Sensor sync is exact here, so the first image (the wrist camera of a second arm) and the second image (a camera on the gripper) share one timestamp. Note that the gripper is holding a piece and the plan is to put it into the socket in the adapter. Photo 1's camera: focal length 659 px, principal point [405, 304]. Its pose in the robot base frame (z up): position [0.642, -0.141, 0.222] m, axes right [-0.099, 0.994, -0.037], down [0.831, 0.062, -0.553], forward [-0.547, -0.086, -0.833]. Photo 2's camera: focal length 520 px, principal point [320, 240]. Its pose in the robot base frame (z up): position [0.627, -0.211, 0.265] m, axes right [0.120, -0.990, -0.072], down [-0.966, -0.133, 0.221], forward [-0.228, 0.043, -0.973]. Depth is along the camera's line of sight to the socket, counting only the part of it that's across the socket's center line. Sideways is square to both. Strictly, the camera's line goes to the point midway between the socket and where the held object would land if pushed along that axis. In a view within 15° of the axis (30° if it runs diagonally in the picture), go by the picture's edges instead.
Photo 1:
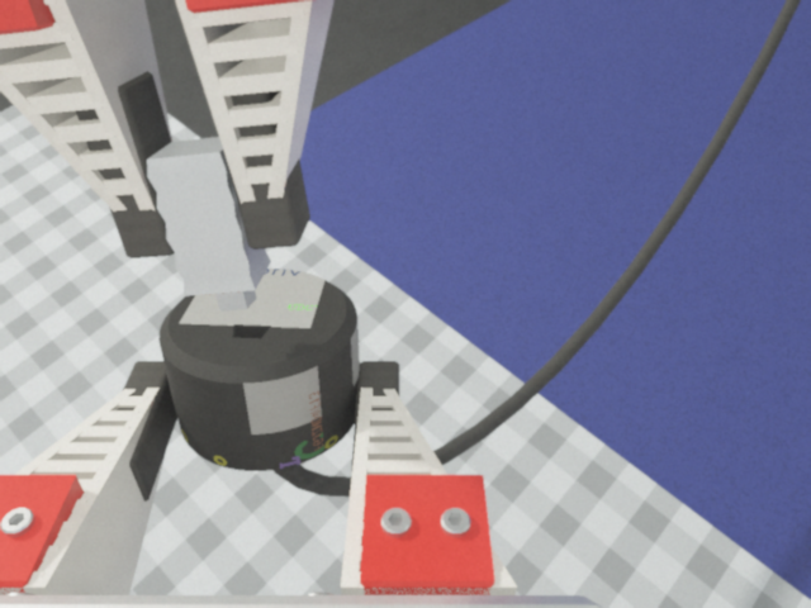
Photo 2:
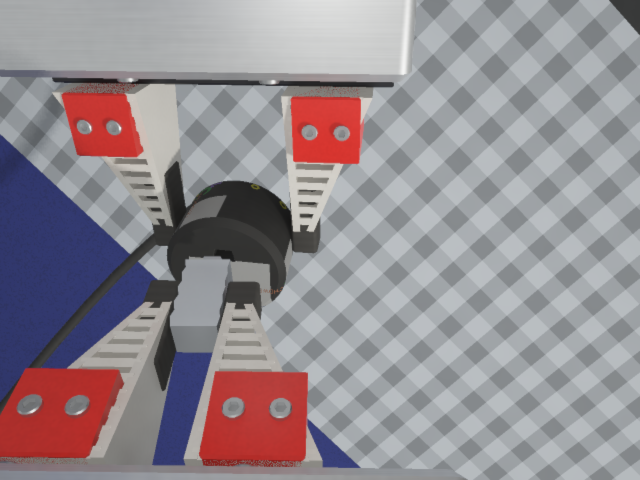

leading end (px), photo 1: [236, 305]
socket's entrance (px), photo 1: [250, 331]
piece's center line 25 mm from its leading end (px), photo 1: [196, 152]
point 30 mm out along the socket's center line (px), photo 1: [225, 167]
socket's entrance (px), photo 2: [223, 255]
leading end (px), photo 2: [213, 260]
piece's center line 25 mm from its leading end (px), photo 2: [196, 336]
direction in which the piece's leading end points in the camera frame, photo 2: [-0.01, -0.66, 0.75]
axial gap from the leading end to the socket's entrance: 8.5 mm
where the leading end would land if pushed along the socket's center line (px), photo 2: [221, 241]
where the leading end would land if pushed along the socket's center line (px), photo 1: [243, 347]
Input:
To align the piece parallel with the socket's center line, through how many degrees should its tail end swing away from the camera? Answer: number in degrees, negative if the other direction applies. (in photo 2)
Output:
-2
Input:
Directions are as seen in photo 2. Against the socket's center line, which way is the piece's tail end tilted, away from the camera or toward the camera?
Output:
away
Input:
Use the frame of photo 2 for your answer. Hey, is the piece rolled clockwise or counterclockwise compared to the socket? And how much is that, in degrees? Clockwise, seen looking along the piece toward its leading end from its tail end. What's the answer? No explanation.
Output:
0°
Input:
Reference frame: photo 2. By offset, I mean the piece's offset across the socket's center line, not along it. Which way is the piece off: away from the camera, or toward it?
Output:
toward
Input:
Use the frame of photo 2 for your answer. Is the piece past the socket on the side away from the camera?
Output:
No
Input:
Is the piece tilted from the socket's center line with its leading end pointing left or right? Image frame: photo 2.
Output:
left
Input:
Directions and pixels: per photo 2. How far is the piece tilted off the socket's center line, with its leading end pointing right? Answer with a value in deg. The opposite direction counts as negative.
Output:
-8
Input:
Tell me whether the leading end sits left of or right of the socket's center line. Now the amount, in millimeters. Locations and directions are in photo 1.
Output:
left, 1.5 mm
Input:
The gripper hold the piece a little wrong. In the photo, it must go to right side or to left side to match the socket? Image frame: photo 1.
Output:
Right side
